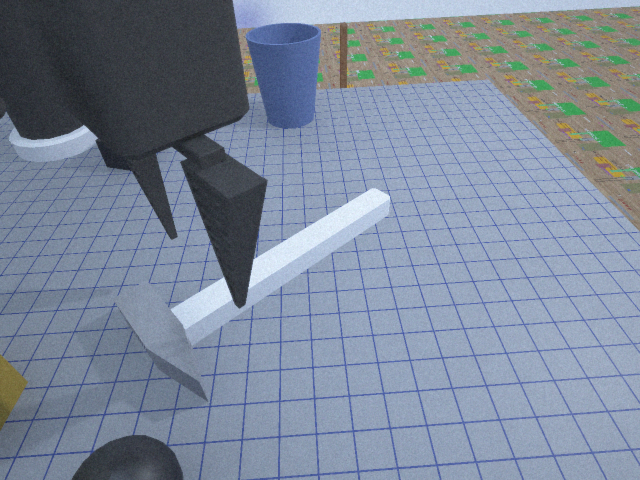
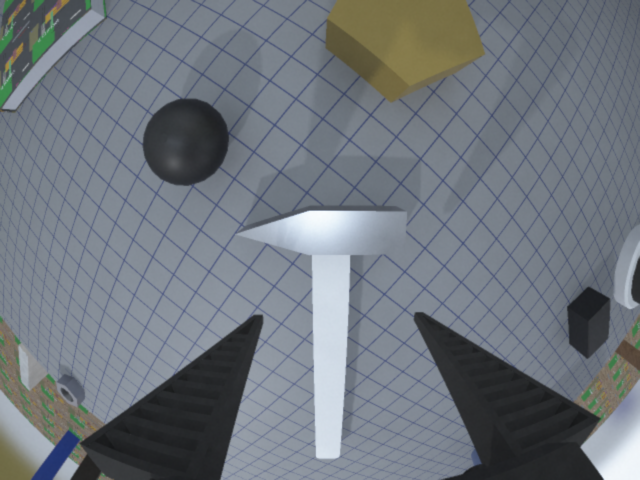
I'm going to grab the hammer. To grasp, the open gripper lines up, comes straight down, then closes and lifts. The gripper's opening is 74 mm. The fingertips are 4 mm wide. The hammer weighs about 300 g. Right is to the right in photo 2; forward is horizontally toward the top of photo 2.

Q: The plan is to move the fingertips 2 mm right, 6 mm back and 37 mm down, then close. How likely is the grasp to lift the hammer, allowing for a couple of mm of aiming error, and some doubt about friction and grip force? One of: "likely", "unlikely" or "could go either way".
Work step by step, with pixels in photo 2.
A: Open fingertips: (277, 296) and (397, 294)
Their height above the table: 3 mm
Way in: clear.
The fingers overlap it by 14 mm from their tips.
Width at the pads: 20 mm
Once gripped, the pads press on it head-on.
Weight: about 300 g
Center of mass: (335, 252), 31 mm horizontally from the middle of where it's gripped
The pads can hold that.
Answer: likely
